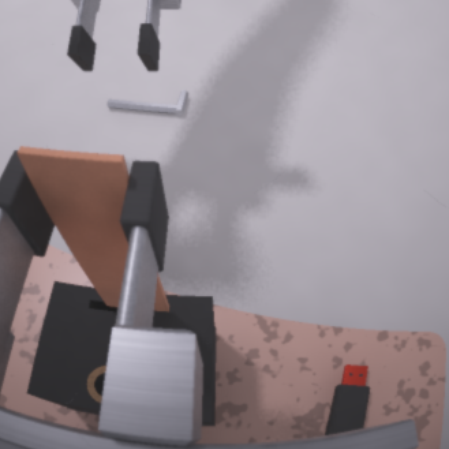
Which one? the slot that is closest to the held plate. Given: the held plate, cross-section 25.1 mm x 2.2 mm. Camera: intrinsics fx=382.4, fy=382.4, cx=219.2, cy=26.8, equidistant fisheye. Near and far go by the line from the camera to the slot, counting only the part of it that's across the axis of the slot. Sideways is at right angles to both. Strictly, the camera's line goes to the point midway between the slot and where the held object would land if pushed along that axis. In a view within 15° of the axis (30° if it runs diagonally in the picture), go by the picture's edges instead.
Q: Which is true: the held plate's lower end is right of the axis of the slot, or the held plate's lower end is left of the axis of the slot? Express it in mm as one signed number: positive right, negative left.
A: +6.7
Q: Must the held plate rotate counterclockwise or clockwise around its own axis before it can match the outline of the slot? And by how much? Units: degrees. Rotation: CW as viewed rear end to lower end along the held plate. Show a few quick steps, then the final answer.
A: Across its lower end, its midline runs from (107, 303) to (169, 309)
Matched to the slot, that would run from (107, 303) to (169, 309)
So it's rolled about 0°
=> 0 degrees
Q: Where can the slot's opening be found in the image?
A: (120, 307)
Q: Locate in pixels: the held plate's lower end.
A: (138, 306)
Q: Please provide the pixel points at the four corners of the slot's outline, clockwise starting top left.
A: (90, 299), (152, 307), (152, 315), (88, 307)
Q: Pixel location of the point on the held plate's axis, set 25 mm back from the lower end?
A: (125, 283)
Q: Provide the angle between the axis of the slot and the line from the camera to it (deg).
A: 23 degrees
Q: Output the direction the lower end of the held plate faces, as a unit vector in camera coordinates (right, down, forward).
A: [0.01, 0.88, 0.48]
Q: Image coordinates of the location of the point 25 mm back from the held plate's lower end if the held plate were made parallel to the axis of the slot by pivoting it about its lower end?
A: (125, 283)
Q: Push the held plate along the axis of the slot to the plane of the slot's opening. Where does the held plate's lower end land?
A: (139, 309)
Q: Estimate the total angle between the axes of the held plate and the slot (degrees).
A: 0 degrees
